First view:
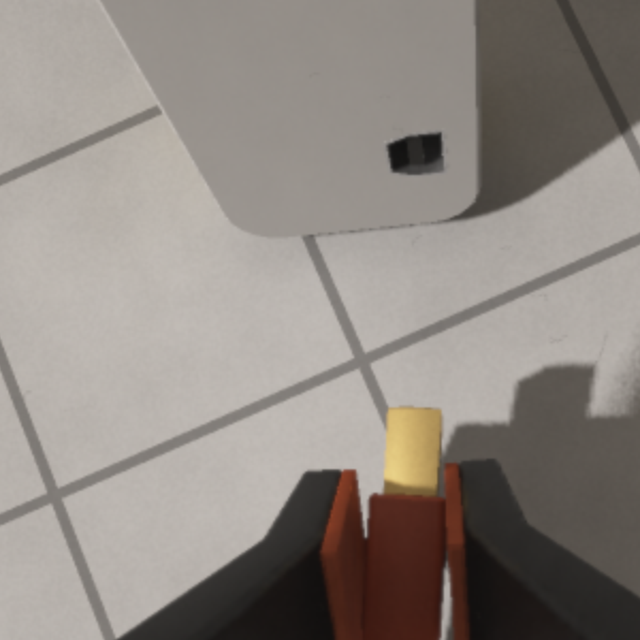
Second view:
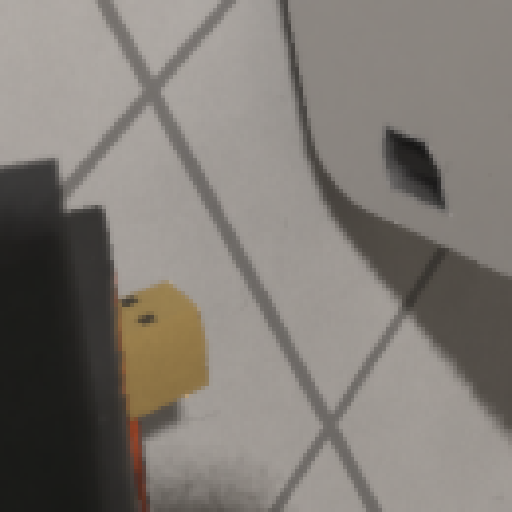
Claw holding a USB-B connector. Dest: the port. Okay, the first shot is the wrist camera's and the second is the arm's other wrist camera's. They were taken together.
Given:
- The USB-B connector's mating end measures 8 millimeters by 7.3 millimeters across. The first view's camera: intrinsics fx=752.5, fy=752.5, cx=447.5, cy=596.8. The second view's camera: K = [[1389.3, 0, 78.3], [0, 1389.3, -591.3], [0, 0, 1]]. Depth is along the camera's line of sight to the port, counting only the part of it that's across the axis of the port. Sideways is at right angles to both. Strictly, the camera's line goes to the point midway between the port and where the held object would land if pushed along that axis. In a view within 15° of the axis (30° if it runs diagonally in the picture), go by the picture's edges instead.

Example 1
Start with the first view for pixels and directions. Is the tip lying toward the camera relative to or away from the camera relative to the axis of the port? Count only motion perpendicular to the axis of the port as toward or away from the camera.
toward
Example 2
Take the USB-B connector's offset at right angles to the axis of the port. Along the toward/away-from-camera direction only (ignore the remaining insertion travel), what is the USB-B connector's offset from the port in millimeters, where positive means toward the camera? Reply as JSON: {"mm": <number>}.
{"mm": 1}
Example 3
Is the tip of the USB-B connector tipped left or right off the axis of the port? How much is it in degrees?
right, 8°
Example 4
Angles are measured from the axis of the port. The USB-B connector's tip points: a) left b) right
b
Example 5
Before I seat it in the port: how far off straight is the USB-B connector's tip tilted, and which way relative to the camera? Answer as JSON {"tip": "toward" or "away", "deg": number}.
{"tip": "toward", "deg": 8}
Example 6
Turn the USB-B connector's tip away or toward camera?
away
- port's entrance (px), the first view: (415, 155)
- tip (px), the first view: (416, 412)
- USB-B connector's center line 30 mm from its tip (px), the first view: (403, 626)
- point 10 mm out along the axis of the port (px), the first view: (421, 221)
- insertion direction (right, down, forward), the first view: [-0.08, -0.99, 0.09]
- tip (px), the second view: (185, 327)
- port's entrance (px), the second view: (411, 166)
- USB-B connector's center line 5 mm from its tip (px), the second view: (145, 345)
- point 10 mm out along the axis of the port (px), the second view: (358, 208)
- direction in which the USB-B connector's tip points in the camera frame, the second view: [0.87, -0.02, 0.50]
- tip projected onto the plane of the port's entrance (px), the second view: (417, 148)
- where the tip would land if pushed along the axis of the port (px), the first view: (395, 151)
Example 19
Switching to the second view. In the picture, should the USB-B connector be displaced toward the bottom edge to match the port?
Yes
